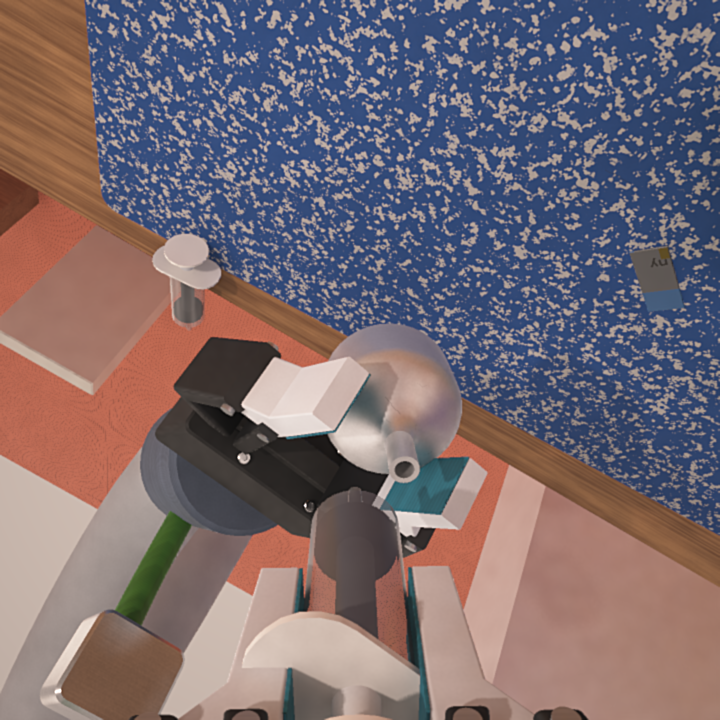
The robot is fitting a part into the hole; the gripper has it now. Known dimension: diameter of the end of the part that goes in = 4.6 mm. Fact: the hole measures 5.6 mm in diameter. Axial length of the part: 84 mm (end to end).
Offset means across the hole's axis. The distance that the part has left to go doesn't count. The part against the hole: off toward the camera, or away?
away
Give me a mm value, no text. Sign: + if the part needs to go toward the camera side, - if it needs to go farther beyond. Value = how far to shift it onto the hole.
4.4
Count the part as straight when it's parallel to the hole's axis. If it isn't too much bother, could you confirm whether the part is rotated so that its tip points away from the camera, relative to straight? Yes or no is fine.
Yes
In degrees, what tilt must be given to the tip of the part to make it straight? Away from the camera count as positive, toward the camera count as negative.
-2.0°
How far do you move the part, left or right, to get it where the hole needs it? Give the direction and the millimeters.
14.5 mm right
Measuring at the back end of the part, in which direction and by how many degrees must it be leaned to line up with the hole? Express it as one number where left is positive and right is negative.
-1.7°
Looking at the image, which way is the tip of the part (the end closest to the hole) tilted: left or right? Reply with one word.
right
